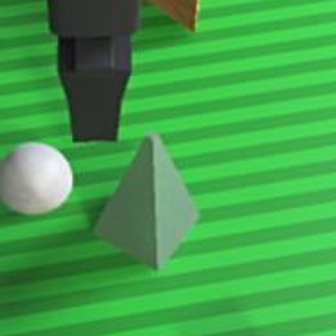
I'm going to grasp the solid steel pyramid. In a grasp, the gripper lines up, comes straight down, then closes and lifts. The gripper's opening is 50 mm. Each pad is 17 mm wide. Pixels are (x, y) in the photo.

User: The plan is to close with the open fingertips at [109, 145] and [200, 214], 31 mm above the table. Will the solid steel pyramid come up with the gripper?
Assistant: Yes.
